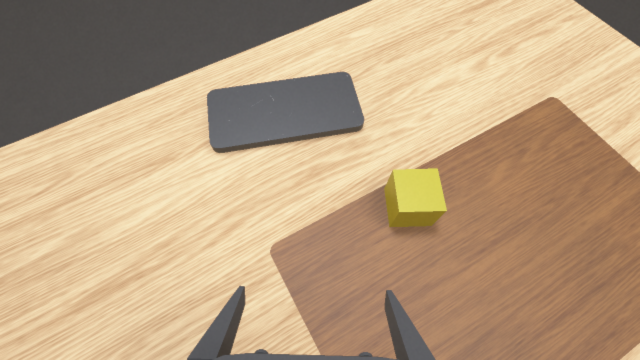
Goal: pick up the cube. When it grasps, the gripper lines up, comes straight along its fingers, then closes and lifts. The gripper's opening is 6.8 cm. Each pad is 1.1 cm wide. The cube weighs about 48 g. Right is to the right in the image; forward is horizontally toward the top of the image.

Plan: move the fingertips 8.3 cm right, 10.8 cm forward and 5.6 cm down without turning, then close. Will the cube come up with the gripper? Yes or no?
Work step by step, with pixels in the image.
Open fingertips: (378, 159) and (464, 162)
Their height above the table: 5.2 cm
Way in: clear.
Between the pads: nothing. They close 1.5 cm to the side of it.
Answer: No

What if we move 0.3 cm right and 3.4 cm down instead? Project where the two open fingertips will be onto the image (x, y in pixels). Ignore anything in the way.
(261, 302) and (378, 305)

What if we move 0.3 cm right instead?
(252, 294) and (392, 298)
